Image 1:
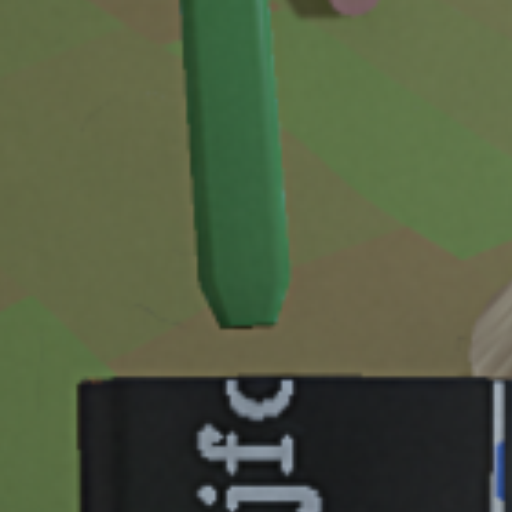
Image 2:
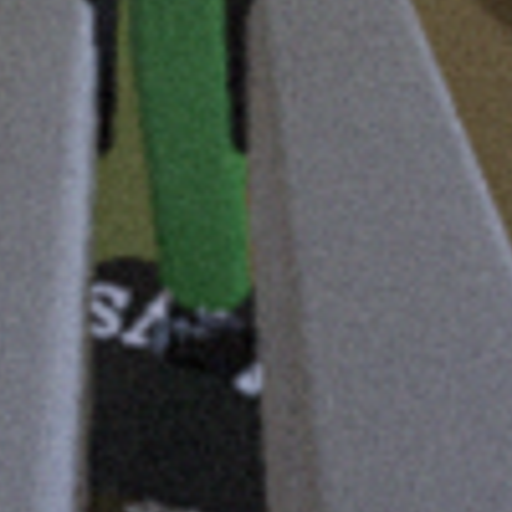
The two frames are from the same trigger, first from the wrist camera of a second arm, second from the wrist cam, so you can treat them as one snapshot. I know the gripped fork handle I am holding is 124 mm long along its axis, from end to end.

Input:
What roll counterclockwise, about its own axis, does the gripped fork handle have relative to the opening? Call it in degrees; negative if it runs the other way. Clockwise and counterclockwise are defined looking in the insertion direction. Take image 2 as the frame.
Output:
2.3

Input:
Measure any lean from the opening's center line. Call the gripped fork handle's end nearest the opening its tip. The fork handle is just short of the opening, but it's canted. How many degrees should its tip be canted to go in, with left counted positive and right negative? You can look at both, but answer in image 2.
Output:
+3.6°

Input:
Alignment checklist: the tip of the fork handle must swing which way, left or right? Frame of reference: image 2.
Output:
left

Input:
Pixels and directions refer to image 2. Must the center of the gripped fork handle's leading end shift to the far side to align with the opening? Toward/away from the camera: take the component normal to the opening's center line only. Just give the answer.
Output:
no

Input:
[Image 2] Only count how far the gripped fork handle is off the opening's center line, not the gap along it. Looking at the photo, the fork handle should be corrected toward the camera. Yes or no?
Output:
Yes

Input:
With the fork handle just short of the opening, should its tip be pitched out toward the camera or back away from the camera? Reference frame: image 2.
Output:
Back away from the camera

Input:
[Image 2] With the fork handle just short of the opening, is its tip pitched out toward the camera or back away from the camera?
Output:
Out toward the camera
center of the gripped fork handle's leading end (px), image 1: [248, 326]
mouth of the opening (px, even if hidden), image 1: [255, 381]
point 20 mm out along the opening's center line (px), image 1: [255, 150]
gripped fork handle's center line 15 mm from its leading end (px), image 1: [235, 160]
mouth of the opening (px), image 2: [206, 342]
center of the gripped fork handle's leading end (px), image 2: [206, 300]
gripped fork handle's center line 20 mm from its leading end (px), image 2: [197, 197]
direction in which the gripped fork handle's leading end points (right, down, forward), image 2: [0.05, 0.65, 0.76]
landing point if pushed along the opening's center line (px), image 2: [205, 318]
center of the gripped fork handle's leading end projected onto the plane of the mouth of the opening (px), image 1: [248, 382]

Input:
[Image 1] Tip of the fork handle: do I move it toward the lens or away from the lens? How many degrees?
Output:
Away from the lens, 4.5°

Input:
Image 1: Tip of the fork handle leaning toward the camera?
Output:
Yes

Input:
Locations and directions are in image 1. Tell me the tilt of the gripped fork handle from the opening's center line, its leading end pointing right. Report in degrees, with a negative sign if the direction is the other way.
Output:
4.2

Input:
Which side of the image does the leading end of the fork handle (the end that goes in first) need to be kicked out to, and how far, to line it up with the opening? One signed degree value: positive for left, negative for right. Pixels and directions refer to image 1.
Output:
4.2°
